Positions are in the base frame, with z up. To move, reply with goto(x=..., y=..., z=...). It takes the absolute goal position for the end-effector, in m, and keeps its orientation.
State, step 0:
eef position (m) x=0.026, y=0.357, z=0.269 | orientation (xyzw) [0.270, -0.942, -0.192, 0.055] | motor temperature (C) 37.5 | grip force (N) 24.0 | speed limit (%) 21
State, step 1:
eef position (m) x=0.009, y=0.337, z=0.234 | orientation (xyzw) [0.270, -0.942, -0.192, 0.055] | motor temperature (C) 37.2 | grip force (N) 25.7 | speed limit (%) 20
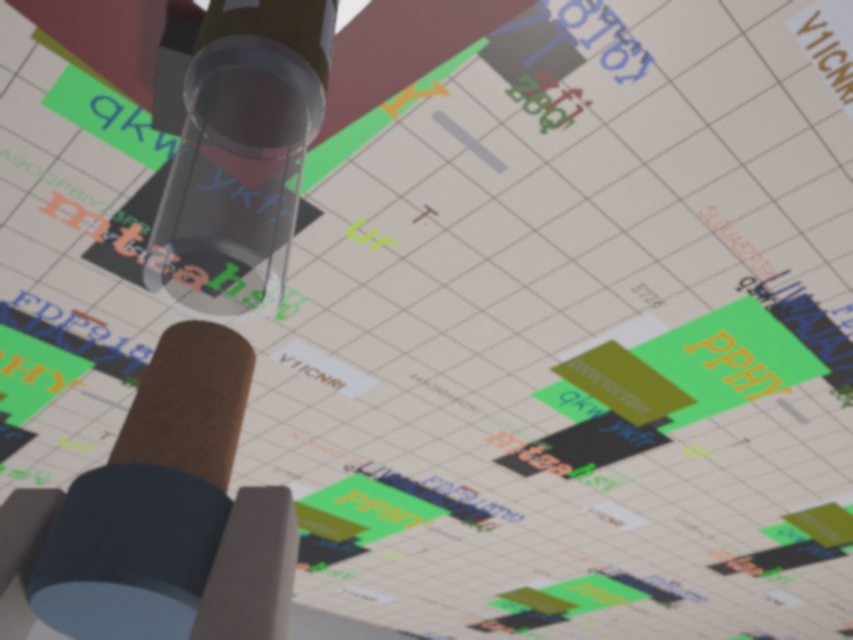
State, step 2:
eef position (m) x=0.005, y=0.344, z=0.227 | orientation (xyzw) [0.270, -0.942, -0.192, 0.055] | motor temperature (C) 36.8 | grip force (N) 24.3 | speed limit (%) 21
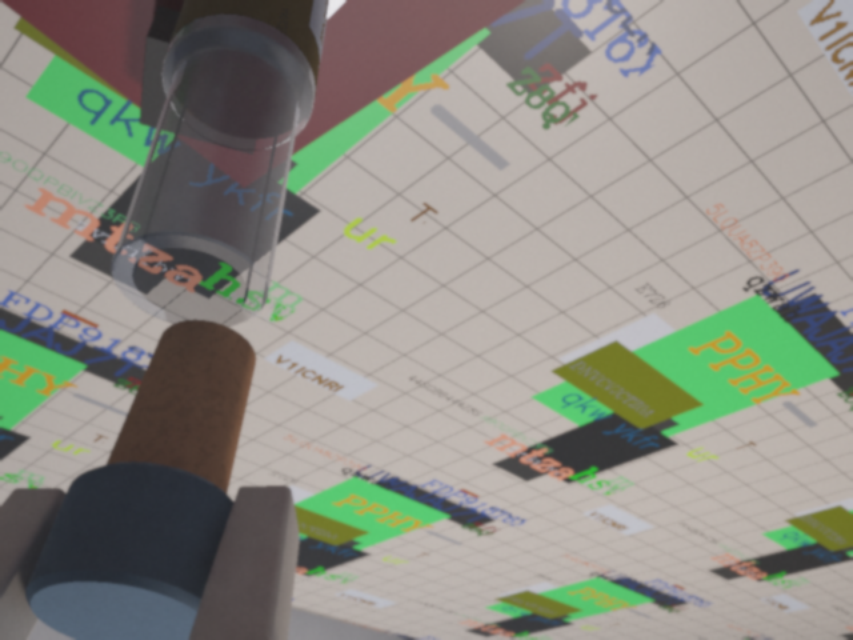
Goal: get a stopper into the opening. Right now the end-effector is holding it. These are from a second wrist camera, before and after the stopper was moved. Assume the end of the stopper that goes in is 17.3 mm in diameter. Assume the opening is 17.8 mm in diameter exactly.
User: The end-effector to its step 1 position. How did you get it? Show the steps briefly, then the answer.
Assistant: Now at x=0.005, y=0.344, z=0.227
Move by x=0.004, y=-0.007, z=0.007
x: 0.005 + 0.004 = 0.009
y: 0.344 - 0.007 = 0.337
z: 0.227 + 0.007 = 0.234
Answer: goto(x=0.009, y=0.337, z=0.234)
